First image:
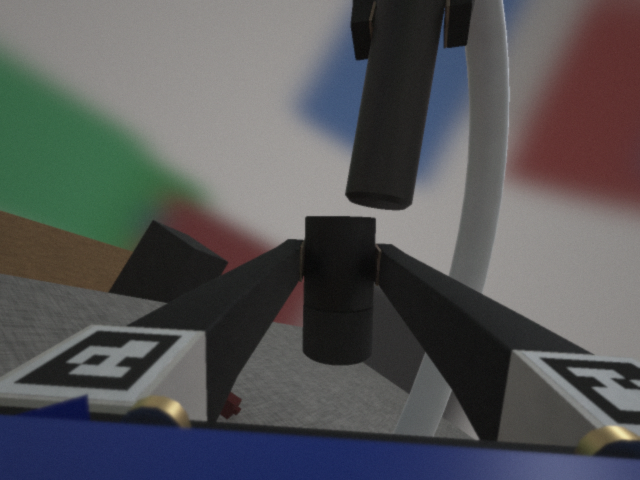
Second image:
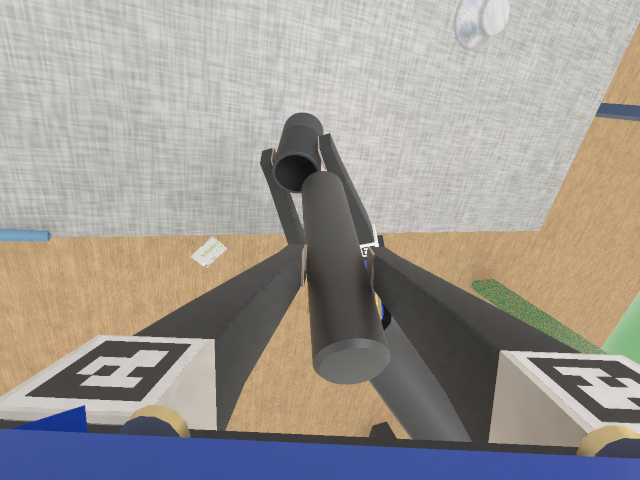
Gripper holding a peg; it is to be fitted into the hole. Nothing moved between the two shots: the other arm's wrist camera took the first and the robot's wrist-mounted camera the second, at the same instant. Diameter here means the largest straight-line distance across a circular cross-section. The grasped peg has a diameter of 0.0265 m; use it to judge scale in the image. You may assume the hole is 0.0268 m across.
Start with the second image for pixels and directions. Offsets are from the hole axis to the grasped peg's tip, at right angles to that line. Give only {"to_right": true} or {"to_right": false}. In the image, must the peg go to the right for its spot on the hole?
{"to_right": false}
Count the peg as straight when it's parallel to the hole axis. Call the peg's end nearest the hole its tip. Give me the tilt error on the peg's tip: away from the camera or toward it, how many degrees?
Away from the camera, 7°
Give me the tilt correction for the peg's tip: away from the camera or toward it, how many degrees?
Toward the camera, 7°
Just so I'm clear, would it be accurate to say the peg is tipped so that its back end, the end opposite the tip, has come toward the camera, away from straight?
Yes
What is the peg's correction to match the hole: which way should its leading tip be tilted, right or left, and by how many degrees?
Right, 6 degrees
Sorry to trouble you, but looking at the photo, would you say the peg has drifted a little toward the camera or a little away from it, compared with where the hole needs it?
away
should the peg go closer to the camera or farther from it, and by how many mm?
closer to the camera, 5.2 mm
